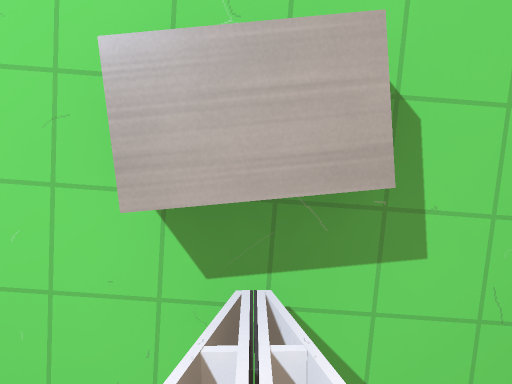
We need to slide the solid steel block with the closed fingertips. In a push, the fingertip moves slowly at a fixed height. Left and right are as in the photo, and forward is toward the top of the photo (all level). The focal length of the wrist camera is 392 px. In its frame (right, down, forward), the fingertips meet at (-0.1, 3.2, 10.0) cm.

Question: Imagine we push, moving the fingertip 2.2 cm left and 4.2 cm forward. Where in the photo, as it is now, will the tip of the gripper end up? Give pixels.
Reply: (162, 151)

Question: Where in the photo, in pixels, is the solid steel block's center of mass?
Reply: (250, 118)

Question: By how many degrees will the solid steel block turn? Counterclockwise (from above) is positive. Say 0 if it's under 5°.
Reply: -30
